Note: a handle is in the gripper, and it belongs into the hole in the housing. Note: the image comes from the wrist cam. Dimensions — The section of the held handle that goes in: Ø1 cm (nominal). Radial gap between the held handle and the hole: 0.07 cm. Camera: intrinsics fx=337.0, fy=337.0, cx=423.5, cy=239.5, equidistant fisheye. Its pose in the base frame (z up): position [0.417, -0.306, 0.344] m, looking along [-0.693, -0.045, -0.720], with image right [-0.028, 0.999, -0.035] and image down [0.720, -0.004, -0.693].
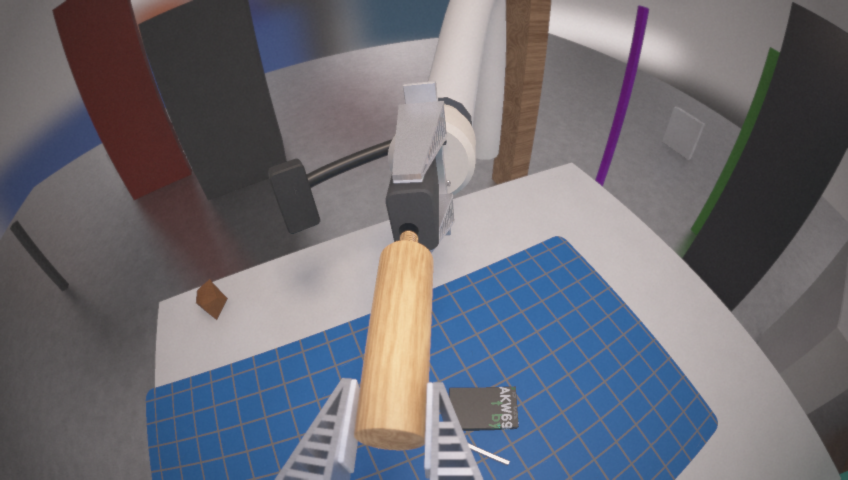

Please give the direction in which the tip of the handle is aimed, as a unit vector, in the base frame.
[-0.99, -0.01, -0.15]
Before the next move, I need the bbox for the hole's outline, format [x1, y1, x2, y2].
[398, 222, 418, 239]
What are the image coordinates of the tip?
(408, 237)
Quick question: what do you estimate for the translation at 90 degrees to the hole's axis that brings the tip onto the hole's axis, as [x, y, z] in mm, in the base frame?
[0.0, -0.6, 0.0]
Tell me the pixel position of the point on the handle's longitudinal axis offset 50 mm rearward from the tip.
(401, 307)
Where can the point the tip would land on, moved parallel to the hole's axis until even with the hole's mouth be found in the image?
(409, 231)
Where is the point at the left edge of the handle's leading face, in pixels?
(400, 237)
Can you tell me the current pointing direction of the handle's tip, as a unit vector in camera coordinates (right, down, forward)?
[0.03, -0.61, 0.79]
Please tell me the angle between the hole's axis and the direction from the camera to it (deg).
37 degrees
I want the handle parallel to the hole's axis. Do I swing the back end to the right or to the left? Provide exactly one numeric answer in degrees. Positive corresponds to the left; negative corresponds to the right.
0
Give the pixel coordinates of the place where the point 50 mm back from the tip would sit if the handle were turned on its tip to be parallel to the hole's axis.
(401, 308)
